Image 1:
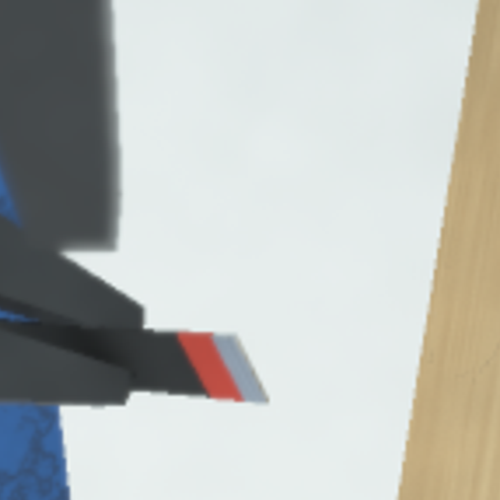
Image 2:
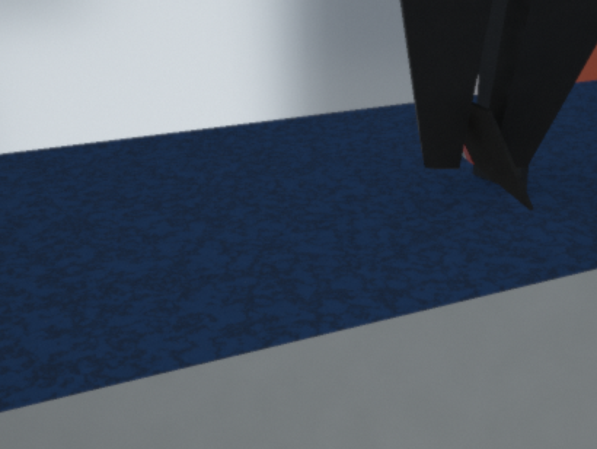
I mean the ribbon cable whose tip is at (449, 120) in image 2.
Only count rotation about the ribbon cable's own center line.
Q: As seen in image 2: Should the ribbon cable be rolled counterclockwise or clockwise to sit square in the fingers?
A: clockwise
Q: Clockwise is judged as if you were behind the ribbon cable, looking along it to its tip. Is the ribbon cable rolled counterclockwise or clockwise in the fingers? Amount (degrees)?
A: counterclockwise, 27°
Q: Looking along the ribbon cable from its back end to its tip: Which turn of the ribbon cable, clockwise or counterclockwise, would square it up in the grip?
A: clockwise
